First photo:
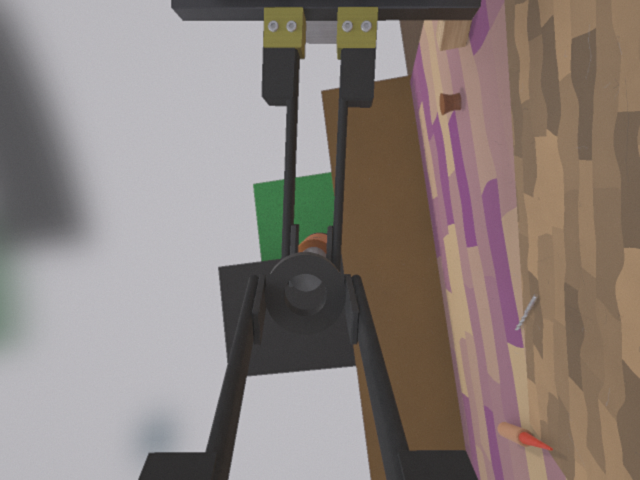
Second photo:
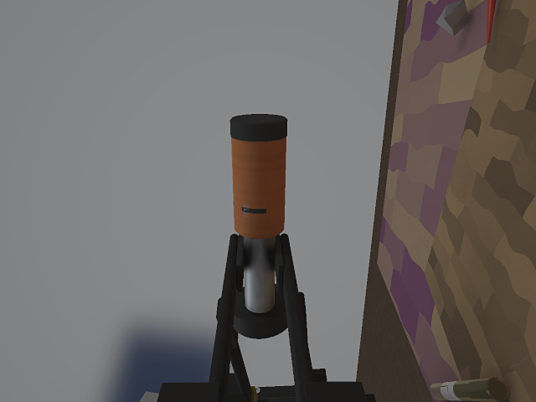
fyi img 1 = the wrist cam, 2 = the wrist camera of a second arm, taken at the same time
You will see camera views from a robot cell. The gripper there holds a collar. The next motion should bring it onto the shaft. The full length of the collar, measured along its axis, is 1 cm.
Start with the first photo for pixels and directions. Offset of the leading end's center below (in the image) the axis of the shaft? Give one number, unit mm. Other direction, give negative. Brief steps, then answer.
Leading end at [305, 289], shaft at [305, 274]
Gap along the axis ≈ 2.6 mm
Pushed straight on, it lands at [305, 288]
Its miss has a component of 14.1 px down in the image
Scale that way ≈ 2.4 px/mm
Offset = 14.1 / 2.4 = 5.9 mm
Answer: 5.9

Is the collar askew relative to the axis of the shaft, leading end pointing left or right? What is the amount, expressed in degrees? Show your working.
Leading end at [305, 289]
10 mm back along its center line: [305, 295]
If it were straight, that would be at [302, 295]
The difference has a component of 2.7 px right
At about 2.61 px/mm, that's 2.7 / 2.61 = 1.0 mm
Its tail end leans asin(1.0 / 10) = 6° that way, so its leading end points left
Answer: 6° left

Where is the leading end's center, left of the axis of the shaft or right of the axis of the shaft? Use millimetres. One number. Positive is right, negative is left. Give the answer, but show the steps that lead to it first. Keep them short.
Leading end at [305, 289], shaft at [305, 274]
Gap along the axis ≈ 2.6 mm
Pushed straight on, it lands at [305, 288]
Its miss has a component of 0.1 px left
Scale that way ≈ 2.42 px/mm
Offset = 0.1 / 2.42 = 0.0 mm
Answer: 0.0
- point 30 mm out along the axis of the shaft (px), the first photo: [297, 289]
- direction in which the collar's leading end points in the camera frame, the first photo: [-0.01, -0.09, 1.00]
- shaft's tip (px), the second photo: [259, 303]
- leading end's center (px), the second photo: [260, 300]
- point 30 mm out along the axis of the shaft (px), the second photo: [259, 351]
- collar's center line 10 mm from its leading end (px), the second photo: [262, 316]
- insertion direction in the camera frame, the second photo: [-0.01, -0.93, -0.37]
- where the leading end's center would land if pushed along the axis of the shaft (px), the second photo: [259, 295]
